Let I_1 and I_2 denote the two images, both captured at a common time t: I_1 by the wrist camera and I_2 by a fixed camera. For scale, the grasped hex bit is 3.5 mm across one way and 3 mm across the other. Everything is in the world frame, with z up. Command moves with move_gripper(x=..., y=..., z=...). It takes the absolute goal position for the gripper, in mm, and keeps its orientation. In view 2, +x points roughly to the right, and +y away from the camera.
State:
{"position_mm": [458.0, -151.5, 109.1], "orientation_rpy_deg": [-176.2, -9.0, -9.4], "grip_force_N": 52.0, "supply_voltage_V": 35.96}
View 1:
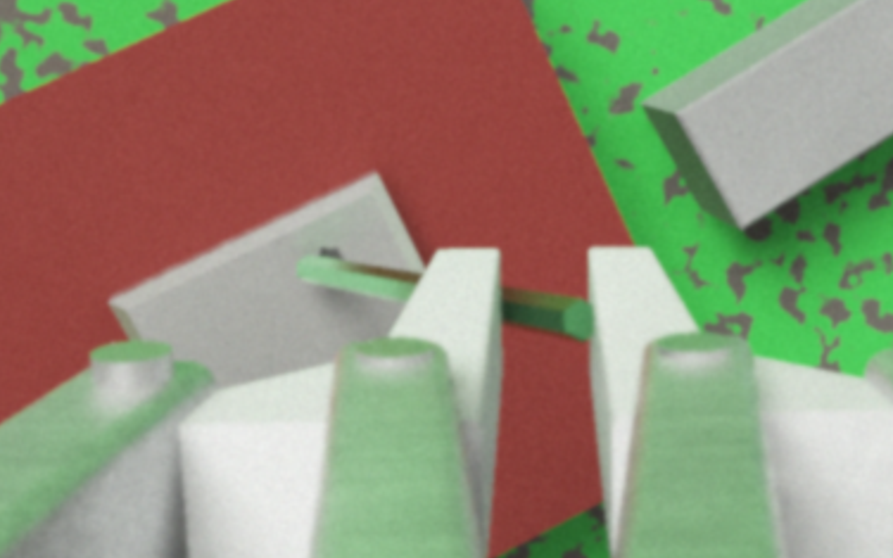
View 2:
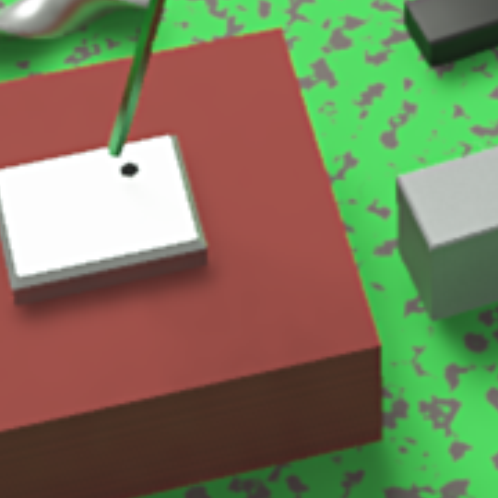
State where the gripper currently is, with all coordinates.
[458.0, -151.5, 109.1]
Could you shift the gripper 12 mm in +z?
move_gripper(x=458.0, y=-151.5, z=121.1)
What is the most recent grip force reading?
52.0 N
